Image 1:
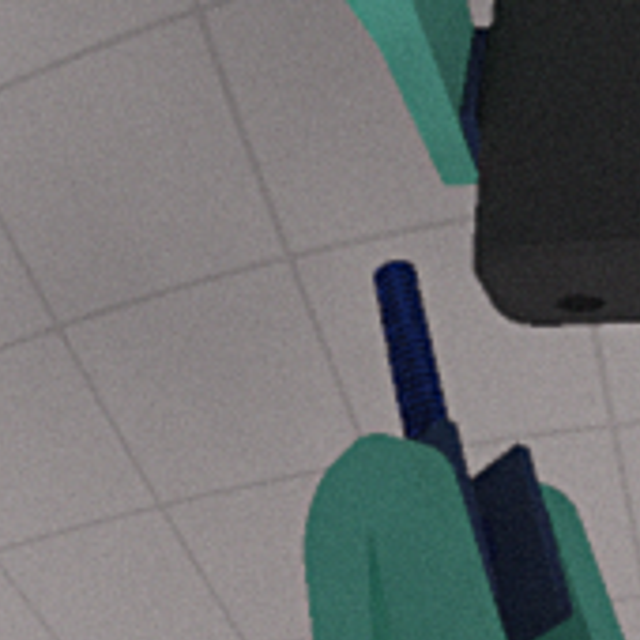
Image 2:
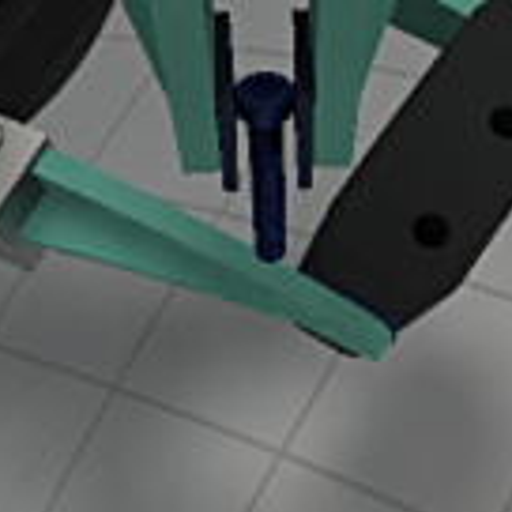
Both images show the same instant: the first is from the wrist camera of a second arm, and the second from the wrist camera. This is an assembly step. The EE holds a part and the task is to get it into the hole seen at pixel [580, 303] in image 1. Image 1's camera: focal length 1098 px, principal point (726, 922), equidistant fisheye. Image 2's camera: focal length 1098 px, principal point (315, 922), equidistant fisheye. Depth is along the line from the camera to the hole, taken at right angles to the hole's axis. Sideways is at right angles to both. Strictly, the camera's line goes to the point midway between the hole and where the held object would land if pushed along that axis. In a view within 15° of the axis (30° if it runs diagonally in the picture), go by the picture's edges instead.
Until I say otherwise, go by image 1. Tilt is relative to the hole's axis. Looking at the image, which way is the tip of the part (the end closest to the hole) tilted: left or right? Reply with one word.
left
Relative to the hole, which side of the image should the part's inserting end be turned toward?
Right
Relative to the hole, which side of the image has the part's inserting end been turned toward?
Left
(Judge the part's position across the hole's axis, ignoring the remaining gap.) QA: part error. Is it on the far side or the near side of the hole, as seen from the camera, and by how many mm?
Near side, 12 mm
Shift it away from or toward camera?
Away
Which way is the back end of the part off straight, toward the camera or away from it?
Toward the camera, by 19.6°.
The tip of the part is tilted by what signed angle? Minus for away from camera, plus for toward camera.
-19.6°
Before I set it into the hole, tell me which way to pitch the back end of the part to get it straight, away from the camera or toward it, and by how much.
Away from the camera by 19.6°
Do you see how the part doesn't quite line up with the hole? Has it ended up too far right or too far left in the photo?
It's ended up too far left.
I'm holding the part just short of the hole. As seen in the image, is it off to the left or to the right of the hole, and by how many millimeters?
To the left, 17 mm
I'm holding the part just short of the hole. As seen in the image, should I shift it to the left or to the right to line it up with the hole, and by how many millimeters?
To the right, 17 mm
